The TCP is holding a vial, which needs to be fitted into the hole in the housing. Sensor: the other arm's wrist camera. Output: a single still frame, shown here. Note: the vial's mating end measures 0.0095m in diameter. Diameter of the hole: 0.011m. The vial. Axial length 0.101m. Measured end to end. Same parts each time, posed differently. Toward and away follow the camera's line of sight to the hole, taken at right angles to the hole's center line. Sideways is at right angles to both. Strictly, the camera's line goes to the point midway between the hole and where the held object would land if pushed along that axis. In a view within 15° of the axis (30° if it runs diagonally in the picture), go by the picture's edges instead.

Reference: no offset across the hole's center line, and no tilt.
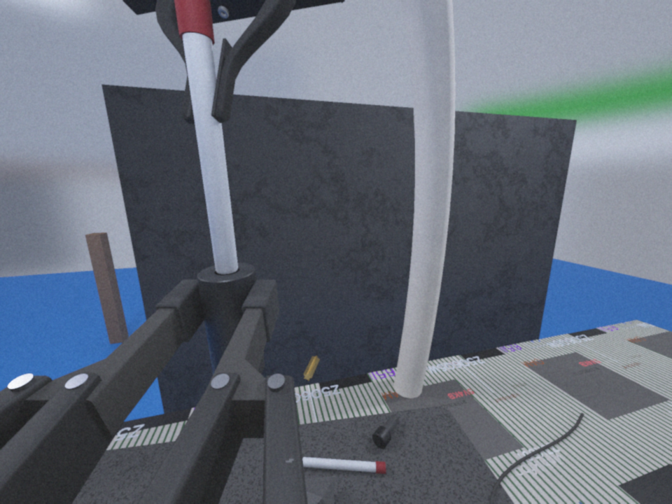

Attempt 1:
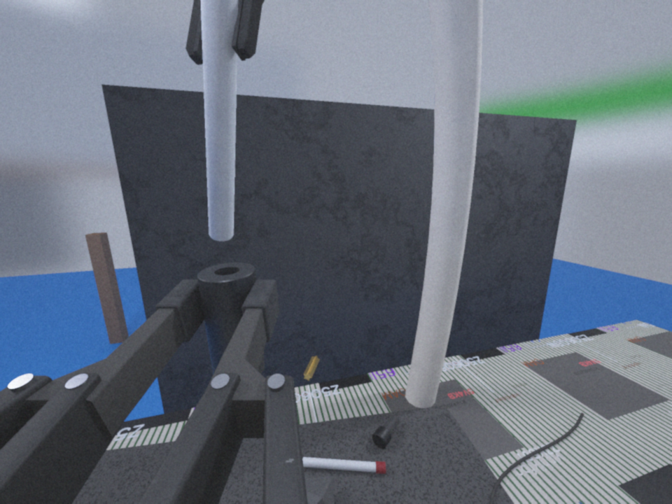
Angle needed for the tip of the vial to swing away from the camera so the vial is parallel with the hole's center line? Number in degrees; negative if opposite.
-19
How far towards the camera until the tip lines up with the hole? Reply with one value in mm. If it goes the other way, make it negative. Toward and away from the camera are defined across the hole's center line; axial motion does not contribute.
-4
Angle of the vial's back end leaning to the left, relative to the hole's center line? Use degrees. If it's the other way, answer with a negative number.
-6
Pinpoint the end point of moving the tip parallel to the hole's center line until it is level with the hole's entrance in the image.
(226, 274)
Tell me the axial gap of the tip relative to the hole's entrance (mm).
18

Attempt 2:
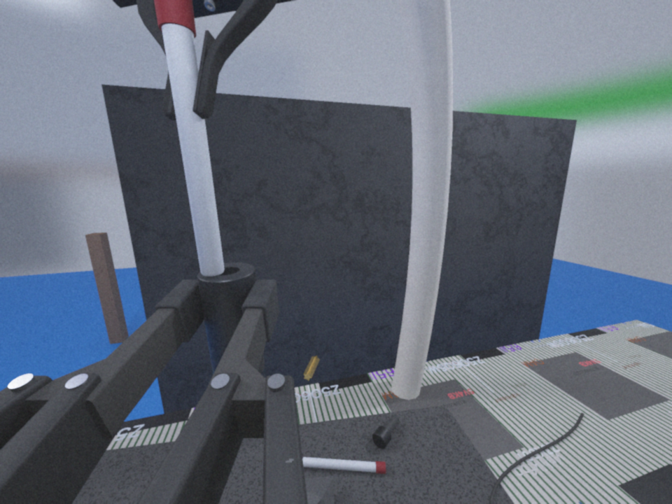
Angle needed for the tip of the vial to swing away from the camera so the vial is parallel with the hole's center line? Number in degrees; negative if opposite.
0
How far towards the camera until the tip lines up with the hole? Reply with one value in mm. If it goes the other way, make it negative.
-2
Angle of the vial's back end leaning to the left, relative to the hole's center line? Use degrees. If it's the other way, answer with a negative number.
0
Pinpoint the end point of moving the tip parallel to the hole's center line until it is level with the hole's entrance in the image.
(213, 274)
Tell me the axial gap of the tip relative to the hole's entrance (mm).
1

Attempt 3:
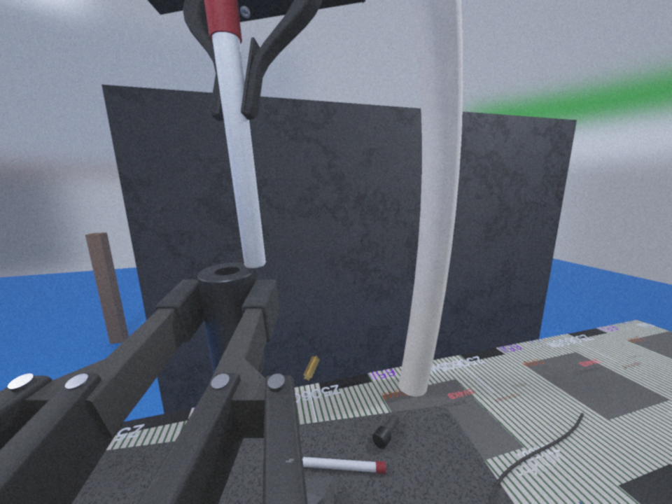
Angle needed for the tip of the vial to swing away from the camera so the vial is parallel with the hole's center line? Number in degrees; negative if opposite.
1
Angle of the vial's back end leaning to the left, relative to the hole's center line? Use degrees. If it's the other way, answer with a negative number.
2
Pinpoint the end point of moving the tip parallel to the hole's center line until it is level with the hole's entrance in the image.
(255, 268)
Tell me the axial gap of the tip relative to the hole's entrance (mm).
2

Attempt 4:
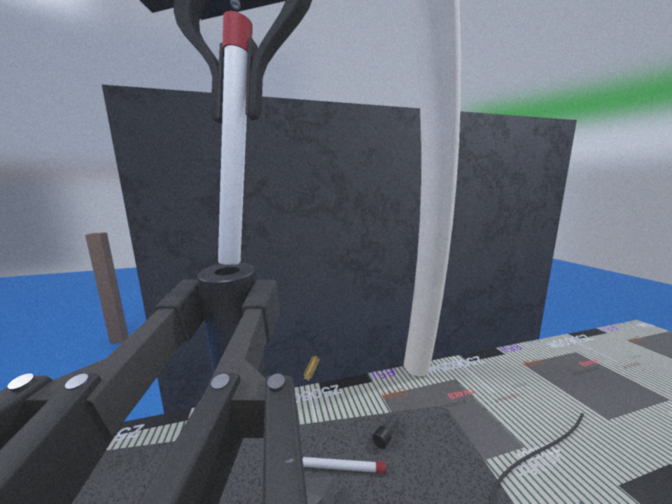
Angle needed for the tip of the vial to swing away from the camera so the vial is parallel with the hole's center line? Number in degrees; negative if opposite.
6
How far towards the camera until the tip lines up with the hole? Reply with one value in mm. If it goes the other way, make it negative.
2
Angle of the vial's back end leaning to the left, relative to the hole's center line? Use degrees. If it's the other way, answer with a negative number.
-8
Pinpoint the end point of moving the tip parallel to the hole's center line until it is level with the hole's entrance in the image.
(230, 269)
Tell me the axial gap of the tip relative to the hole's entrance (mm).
3

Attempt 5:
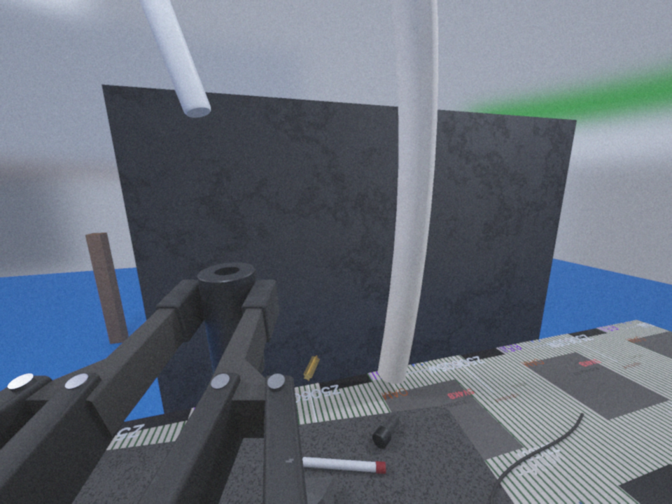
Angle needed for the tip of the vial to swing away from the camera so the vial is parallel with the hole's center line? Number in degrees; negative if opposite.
11
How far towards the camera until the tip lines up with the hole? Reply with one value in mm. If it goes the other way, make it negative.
-3
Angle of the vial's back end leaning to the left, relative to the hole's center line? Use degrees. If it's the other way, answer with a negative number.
14
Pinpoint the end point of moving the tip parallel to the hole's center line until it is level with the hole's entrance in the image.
(220, 274)
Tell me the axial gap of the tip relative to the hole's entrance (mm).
65

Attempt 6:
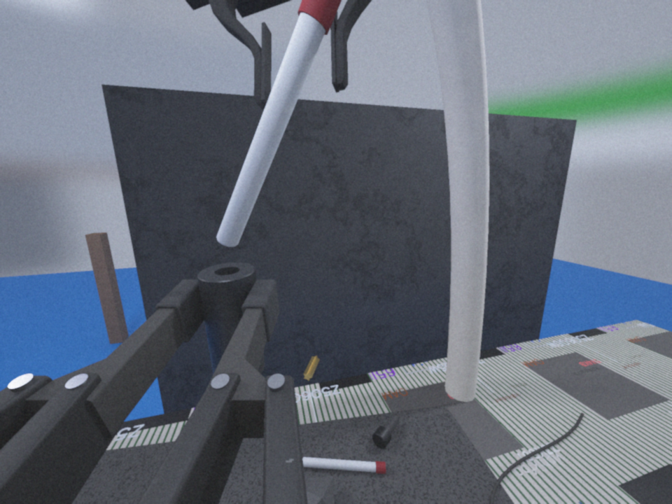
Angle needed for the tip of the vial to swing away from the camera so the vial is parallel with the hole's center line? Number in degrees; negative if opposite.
-17
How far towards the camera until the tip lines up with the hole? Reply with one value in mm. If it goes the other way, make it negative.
2
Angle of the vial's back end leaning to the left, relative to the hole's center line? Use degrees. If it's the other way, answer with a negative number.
-23
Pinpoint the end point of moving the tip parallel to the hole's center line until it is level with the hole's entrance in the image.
(230, 269)
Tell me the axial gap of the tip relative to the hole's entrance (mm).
13

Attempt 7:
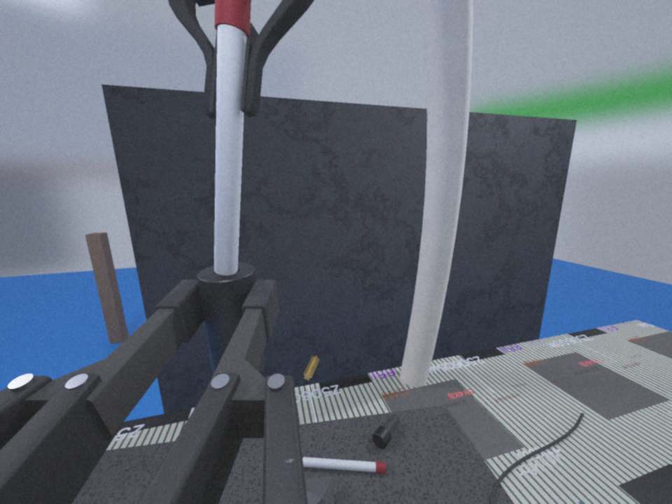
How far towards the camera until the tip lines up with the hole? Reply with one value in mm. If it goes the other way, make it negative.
-6
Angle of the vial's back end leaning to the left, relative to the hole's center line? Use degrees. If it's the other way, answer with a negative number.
-8
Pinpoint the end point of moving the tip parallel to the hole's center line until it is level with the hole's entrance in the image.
(226, 275)
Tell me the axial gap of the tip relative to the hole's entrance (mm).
2
